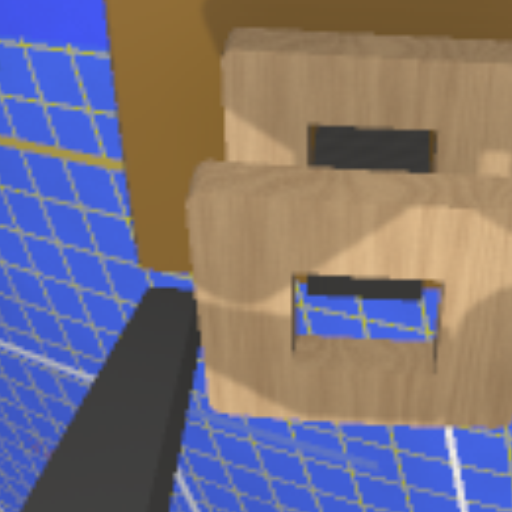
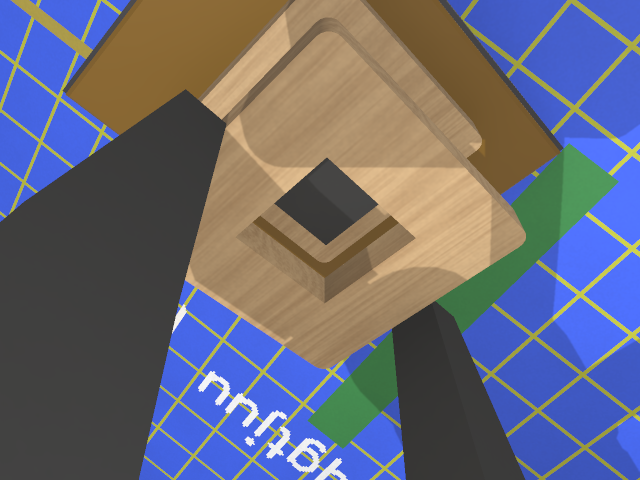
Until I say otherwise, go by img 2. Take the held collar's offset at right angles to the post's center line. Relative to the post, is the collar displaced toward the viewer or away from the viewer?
Away from the viewer
